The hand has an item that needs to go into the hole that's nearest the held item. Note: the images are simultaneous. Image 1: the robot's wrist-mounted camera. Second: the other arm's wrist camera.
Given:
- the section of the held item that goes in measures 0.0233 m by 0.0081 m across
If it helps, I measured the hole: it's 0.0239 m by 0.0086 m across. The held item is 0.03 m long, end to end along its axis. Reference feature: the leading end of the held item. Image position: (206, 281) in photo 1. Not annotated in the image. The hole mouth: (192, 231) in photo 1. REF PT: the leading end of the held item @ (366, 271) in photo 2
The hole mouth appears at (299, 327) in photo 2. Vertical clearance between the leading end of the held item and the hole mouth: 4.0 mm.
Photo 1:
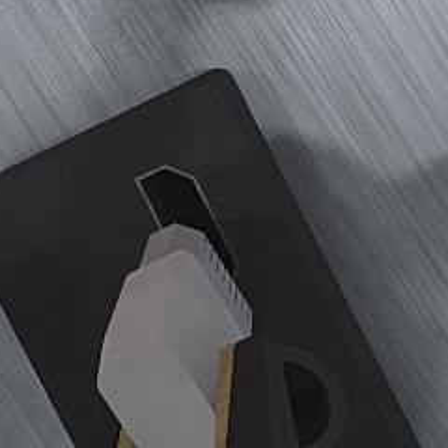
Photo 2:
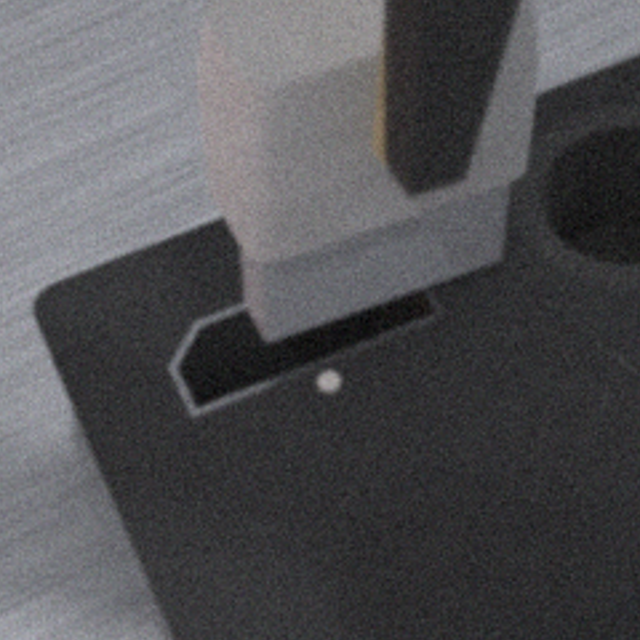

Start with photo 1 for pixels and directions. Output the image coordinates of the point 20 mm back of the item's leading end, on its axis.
(192, 374)
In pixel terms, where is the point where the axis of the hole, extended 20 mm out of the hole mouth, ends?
(167, 296)
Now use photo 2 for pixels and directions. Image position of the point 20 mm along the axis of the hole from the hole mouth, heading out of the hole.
(268, 176)
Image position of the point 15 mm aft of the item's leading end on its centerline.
(368, 148)
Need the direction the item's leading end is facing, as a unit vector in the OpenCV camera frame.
[-0.04, 0.49, 0.87]
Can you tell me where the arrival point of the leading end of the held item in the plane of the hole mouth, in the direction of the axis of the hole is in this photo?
(370, 299)
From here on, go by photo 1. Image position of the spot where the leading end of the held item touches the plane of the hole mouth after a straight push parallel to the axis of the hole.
(210, 268)
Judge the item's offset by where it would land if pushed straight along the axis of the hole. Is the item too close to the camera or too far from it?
Too far
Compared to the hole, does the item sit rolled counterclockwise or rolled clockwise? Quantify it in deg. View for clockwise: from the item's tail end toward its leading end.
2° counterclockwise
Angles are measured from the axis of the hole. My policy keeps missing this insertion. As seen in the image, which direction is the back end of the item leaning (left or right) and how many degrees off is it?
Right, 5 degrees
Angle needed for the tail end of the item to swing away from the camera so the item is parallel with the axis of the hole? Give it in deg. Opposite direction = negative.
-5
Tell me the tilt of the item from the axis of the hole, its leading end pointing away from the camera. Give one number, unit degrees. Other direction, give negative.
-5
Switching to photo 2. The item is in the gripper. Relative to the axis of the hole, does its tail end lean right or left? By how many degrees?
6° right
